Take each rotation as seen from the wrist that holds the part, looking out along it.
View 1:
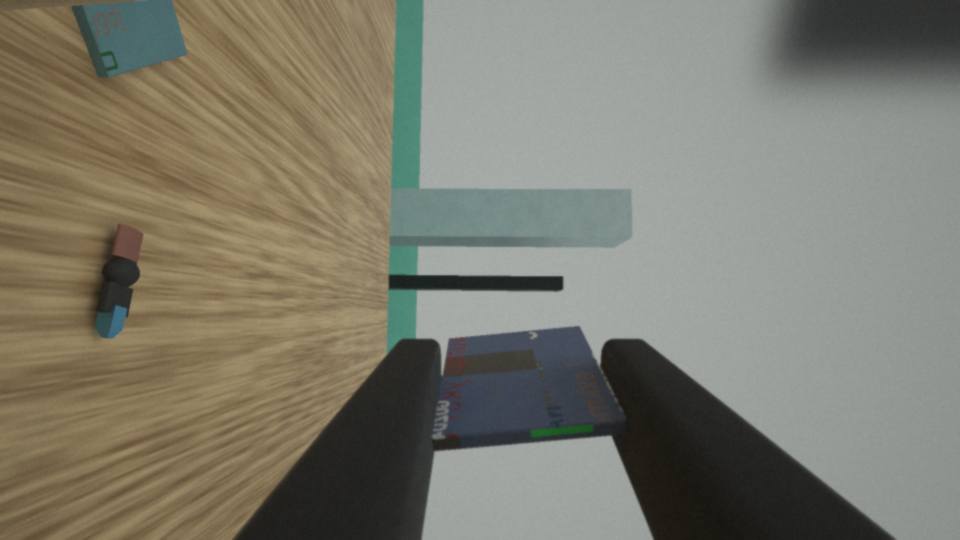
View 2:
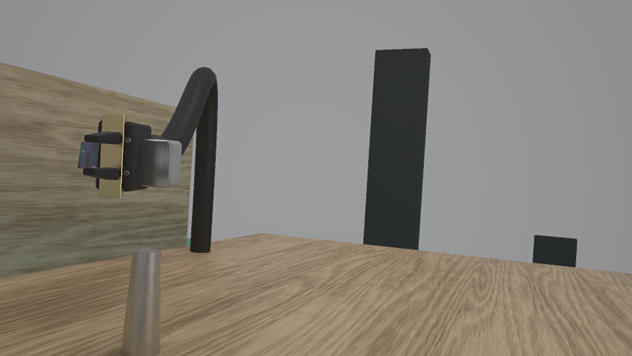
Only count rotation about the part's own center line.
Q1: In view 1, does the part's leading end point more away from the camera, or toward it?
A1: Away
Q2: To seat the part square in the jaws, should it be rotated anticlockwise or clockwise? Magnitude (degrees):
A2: Clockwise, 6°
